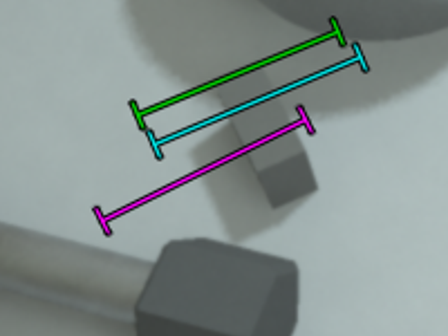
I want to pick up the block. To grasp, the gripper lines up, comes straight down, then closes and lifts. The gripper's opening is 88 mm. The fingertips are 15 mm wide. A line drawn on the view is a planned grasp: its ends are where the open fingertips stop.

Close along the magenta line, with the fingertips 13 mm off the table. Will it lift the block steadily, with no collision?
Yes
